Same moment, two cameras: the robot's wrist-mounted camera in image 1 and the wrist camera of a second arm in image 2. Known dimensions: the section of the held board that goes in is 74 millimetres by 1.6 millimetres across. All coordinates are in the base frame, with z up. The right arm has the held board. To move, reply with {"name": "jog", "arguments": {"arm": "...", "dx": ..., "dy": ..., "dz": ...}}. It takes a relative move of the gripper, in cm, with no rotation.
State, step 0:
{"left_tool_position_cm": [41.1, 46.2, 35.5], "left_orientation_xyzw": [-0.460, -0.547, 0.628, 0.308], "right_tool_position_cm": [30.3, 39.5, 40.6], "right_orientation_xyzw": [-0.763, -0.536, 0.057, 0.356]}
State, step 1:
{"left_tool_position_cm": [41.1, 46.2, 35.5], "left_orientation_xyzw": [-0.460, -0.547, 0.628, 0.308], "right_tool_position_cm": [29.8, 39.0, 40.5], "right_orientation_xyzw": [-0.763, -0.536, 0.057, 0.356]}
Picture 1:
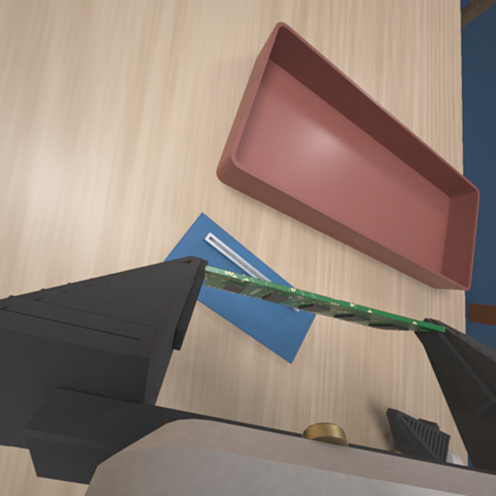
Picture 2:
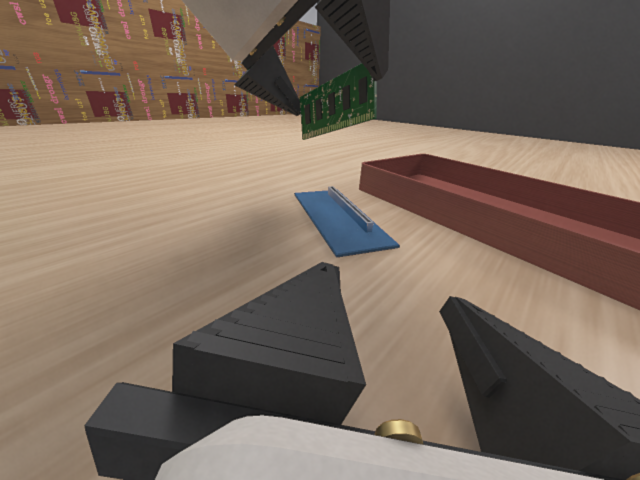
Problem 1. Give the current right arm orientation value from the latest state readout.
[-0.763, -0.536, 0.057, 0.356]
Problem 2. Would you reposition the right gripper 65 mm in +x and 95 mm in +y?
{"name": "jog", "arguments": {"arm": "right", "dx": 6.5, "dy": 9.5, "dz": 0.0}}
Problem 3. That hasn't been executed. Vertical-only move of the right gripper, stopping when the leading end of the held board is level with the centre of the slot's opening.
{"name": "jog", "arguments": {"arm": "right", "dx": 0.0, "dy": 0.0, "dz": -5.2}}
